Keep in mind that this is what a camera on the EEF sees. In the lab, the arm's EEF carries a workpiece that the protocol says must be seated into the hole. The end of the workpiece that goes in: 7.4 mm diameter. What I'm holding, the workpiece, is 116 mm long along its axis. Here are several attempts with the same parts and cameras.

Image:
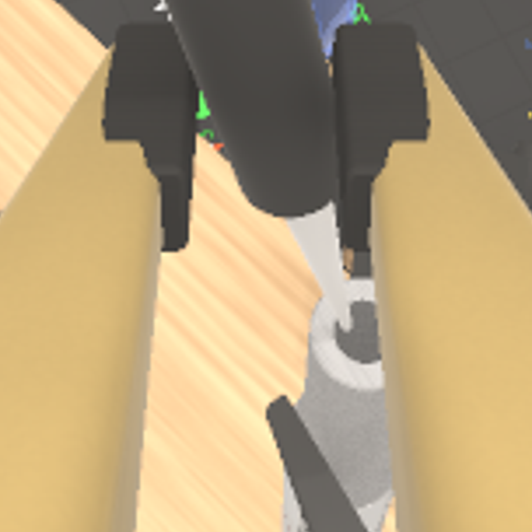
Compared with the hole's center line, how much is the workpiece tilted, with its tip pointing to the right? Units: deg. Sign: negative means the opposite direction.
11
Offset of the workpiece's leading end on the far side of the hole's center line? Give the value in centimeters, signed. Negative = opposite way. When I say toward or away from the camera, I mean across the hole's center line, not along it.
-0.07
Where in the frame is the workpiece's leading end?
(346, 326)
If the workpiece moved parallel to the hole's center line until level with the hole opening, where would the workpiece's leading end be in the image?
(346, 332)

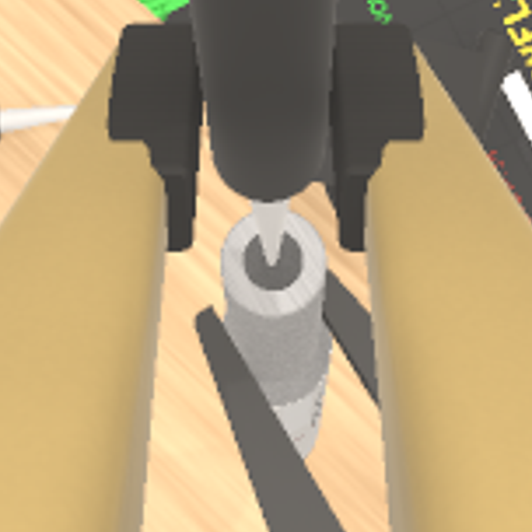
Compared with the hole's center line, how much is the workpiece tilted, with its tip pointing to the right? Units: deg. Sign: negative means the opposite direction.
0
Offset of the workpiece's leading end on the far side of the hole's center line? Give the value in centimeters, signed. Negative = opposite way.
-0.01
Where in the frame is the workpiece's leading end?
(271, 260)
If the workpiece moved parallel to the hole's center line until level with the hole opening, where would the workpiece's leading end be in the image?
(271, 260)

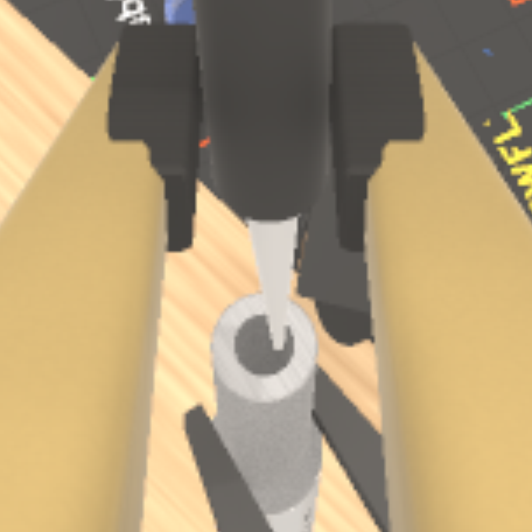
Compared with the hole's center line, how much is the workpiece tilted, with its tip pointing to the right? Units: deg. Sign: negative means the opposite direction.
2
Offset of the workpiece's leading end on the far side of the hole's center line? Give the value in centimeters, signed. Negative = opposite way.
-0.30
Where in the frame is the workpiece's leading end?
(278, 345)
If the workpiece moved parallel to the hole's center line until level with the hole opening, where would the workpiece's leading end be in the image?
(278, 365)

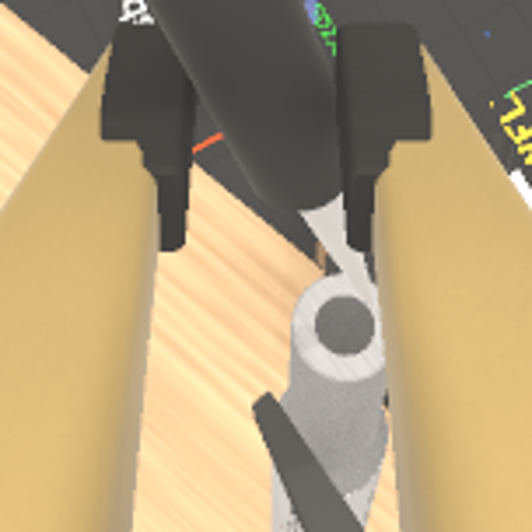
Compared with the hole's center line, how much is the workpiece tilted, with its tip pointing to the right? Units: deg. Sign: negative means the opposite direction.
13
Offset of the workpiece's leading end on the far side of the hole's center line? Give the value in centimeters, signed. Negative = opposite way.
0.08
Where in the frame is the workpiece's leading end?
(370, 301)
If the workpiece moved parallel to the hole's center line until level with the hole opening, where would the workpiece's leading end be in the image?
(366, 324)

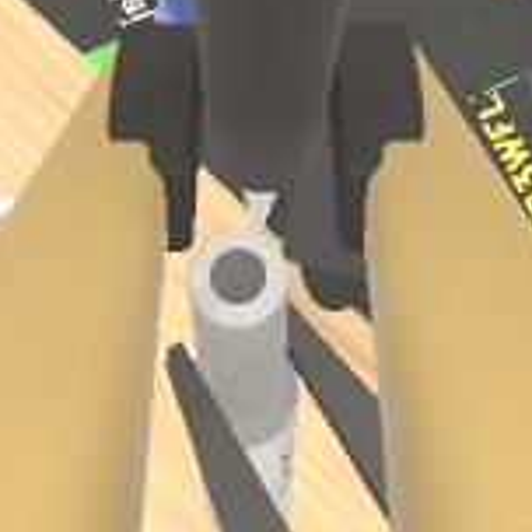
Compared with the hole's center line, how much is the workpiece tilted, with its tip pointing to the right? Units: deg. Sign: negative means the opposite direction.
-1
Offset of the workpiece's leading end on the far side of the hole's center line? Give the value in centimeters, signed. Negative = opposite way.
0.25
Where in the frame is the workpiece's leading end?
(258, 226)
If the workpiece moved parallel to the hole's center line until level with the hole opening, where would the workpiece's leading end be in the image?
(258, 259)

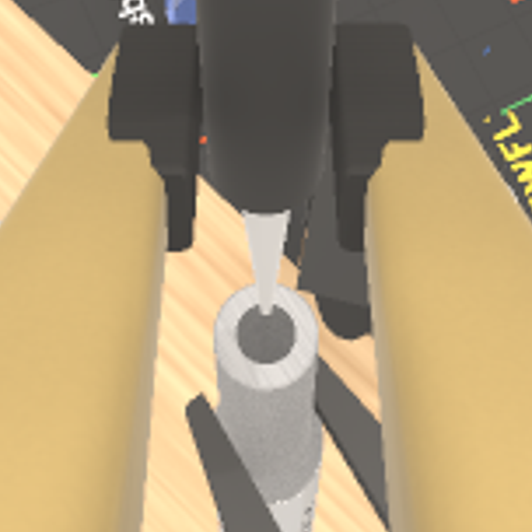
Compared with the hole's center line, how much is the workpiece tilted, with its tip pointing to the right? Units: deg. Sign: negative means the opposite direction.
0
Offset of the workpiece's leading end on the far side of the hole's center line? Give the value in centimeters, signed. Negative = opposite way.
0.00
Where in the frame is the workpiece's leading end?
(265, 310)
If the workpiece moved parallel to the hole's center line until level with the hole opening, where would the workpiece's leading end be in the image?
(265, 333)

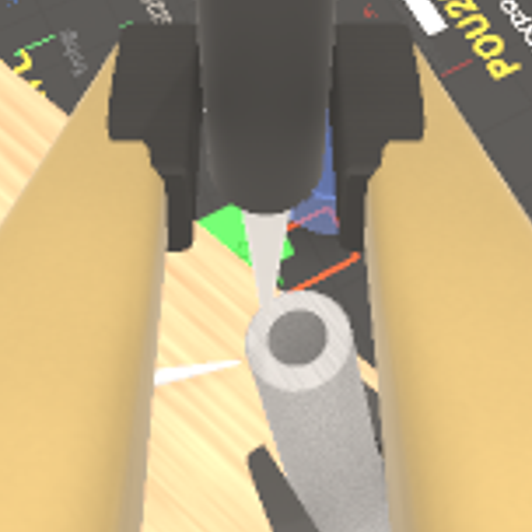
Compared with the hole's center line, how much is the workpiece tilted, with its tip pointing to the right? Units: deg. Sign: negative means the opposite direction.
-6
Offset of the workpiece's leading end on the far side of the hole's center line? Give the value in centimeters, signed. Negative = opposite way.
0.11
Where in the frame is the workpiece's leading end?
(265, 310)
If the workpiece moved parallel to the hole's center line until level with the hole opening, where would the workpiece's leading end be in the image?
(274, 337)
